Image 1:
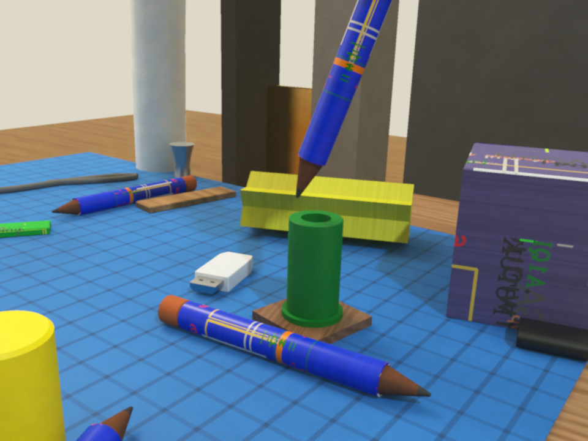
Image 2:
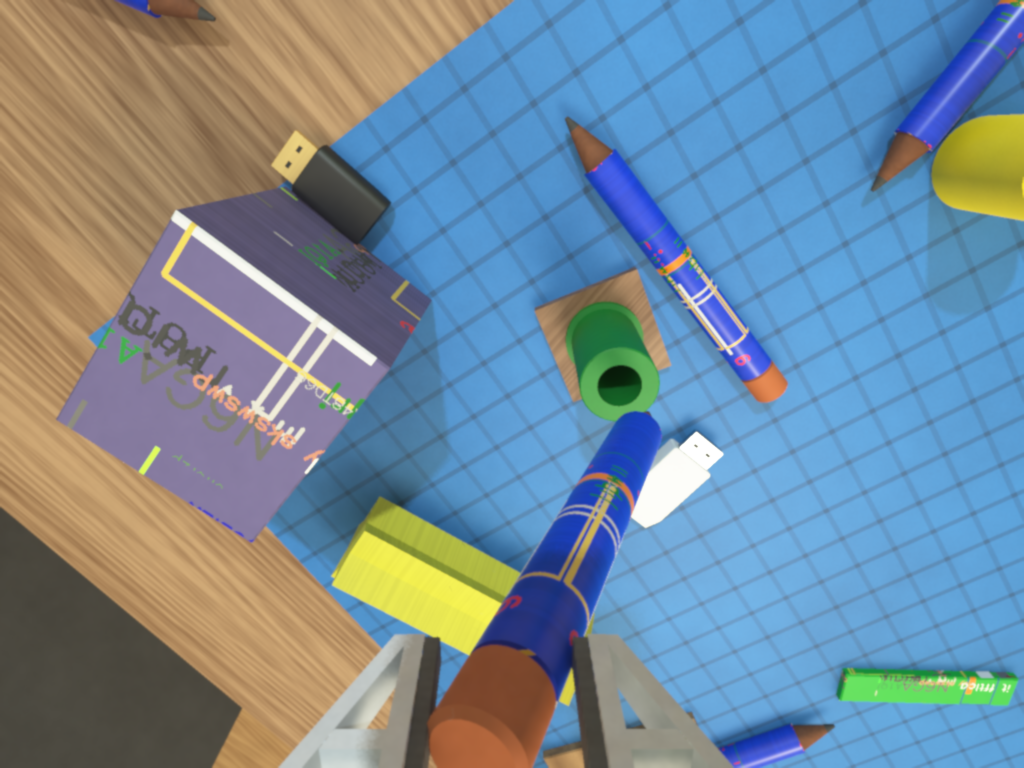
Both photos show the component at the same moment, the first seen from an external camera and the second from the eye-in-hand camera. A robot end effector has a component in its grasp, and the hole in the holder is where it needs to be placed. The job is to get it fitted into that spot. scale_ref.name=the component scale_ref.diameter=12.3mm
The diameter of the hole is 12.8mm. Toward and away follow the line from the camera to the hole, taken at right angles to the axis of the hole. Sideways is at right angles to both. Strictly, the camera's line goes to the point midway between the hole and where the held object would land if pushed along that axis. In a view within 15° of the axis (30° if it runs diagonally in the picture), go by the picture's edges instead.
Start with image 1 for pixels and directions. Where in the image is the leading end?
(296, 197)
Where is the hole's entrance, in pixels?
(316, 217)
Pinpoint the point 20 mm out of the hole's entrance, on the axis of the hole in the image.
(318, 170)
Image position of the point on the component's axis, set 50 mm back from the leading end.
(342, 82)
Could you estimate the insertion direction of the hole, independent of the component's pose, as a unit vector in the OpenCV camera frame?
[-0.03, 0.95, 0.30]
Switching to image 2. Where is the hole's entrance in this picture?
(619, 385)
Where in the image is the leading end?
(647, 413)
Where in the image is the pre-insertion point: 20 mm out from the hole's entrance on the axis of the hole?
(629, 415)
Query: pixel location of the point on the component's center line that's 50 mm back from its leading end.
(608, 489)
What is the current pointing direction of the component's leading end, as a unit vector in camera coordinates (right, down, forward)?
[0.36, -0.28, 0.89]
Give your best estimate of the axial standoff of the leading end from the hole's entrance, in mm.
7.9 mm
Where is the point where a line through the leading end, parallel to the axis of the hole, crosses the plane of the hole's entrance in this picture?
(643, 401)
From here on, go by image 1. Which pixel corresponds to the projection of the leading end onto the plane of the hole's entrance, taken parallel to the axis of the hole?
(296, 215)
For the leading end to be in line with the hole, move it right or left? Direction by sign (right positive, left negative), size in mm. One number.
8.3
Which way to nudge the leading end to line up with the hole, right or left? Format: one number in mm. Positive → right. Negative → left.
8.3
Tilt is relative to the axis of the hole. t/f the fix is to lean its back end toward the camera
true
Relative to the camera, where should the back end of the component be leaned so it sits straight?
Toward the camera
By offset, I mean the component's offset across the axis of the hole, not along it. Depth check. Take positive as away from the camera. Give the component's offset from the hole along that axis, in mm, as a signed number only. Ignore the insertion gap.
+2.0
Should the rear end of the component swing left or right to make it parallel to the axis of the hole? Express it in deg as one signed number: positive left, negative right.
19
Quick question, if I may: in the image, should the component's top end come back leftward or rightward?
It should come back 19° leftward.
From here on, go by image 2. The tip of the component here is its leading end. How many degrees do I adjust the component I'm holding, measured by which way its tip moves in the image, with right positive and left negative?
-15°
